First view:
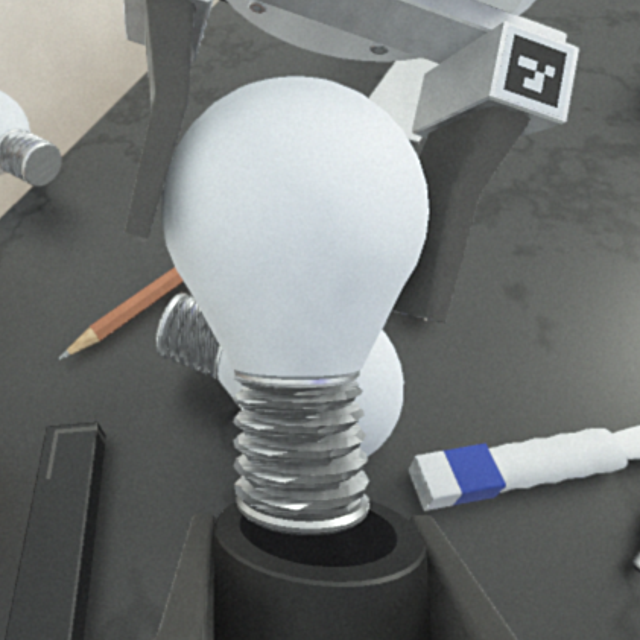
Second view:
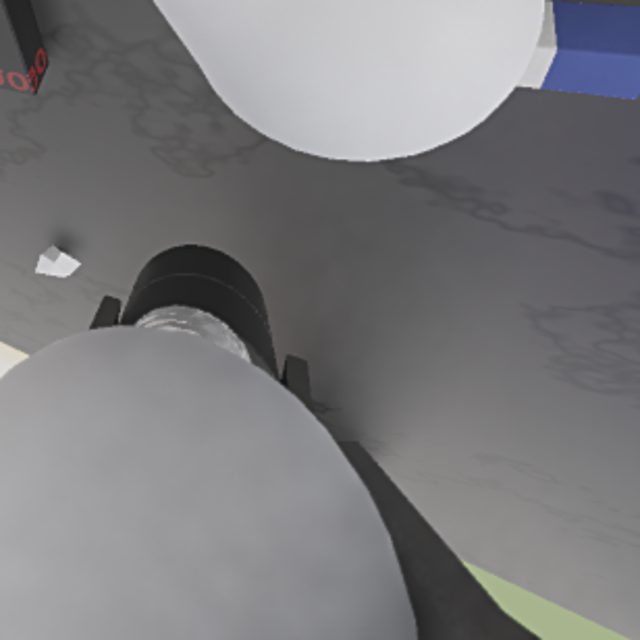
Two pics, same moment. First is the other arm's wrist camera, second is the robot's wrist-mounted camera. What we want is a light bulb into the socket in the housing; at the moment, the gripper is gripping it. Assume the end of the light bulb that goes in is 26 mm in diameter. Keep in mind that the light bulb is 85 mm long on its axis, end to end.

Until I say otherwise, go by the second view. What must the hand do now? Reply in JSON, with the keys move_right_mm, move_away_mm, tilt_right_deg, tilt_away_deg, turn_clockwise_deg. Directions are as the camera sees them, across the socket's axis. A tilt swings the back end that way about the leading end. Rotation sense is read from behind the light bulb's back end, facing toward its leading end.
{"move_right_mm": 1.2, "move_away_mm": 7.6, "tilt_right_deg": 1, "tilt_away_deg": -1, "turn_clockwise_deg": 0}
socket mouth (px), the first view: [316, 526]
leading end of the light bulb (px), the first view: [301, 505]
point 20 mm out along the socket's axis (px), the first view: [313, 407]
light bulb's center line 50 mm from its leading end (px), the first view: [291, 247]
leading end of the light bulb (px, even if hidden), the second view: [185, 369]
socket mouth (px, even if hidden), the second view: [188, 409]
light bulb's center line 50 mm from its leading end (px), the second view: [156, 536]
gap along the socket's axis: 0 mm
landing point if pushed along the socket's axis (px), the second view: [185, 368]
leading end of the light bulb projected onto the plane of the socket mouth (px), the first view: [301, 508]
